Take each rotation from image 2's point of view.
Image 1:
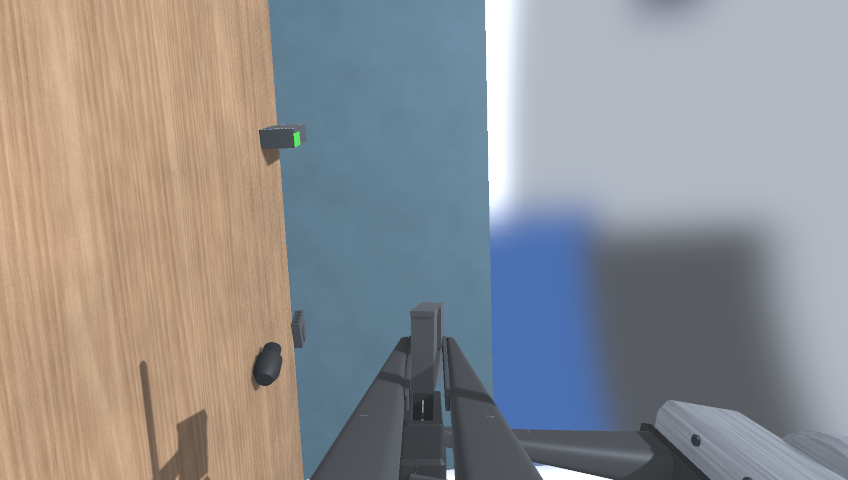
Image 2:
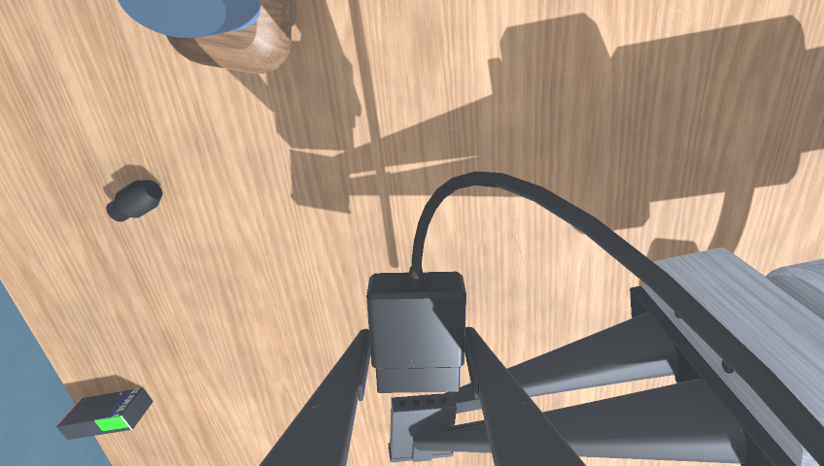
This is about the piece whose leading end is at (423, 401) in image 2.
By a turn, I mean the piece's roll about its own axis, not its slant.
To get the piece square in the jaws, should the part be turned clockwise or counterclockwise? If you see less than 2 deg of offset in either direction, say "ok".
Clockwise
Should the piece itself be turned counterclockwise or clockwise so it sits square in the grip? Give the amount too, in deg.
8.5 deg clockwise
